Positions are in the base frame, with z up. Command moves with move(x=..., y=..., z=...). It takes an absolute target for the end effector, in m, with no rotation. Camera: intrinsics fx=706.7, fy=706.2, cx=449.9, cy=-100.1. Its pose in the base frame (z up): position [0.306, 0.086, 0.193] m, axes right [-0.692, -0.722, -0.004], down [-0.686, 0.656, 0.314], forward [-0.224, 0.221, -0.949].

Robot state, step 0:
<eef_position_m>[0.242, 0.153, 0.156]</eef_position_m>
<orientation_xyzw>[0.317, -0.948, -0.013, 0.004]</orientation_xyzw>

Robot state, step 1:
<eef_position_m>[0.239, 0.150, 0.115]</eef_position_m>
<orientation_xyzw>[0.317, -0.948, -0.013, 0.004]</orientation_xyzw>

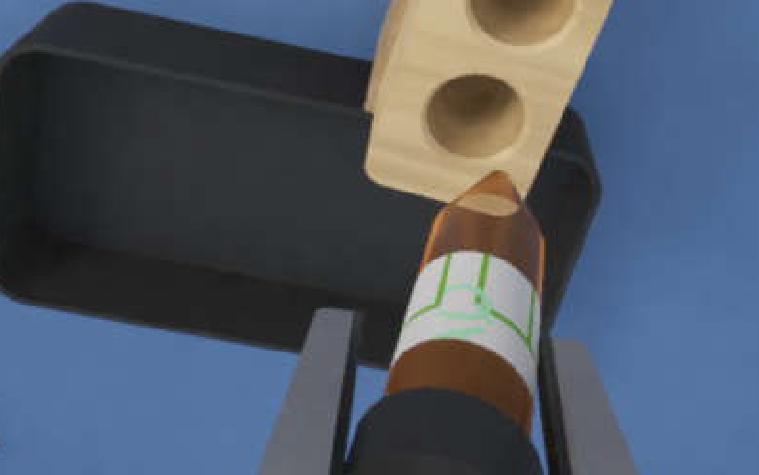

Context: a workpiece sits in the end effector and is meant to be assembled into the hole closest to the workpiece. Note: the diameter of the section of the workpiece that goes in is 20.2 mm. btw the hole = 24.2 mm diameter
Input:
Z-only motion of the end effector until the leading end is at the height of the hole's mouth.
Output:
move(x=0.239, y=0.150, z=0.087)
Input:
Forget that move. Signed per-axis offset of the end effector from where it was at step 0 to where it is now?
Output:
[-0.003, -0.003, -0.041]
